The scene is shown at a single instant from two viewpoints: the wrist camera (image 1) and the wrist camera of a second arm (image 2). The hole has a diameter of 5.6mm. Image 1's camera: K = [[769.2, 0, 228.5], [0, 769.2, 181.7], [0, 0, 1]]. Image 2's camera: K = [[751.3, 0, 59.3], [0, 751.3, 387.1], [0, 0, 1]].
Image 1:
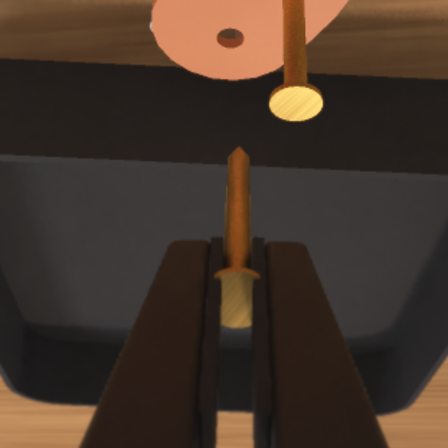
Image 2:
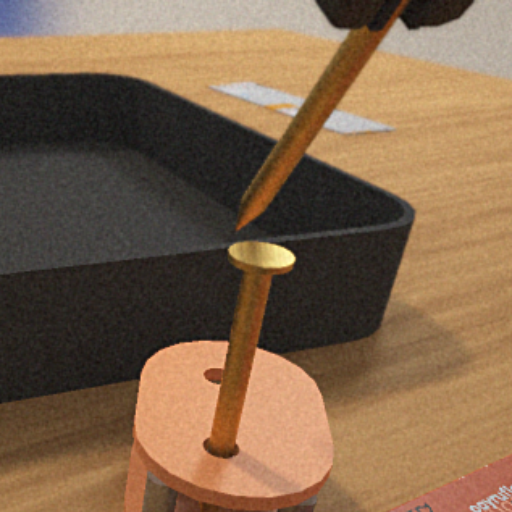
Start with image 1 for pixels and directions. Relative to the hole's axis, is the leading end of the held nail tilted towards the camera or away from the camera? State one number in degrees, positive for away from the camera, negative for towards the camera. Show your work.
If it were straight, the held nail would be seen about 53° from end-on
It's seen about 23° from end-on
Its tail end leans 53 - 23 = 30° towards the camera, so its leading end points away from the camera
Answer: 30
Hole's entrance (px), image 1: (230, 38)
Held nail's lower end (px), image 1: (238, 147)
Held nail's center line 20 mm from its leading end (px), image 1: (238, 198)
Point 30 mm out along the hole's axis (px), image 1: (225, 158)
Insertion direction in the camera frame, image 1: [0.03, -0.83, 0.56]
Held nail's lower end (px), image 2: (236, 228)
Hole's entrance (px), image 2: (219, 376)
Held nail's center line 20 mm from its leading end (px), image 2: (302, 131)
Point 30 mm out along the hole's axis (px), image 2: (251, 212)
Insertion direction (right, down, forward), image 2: [-0.05, 0.84, 0.55]
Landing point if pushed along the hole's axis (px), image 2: (208, 378)
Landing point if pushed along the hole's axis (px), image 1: (241, 38)
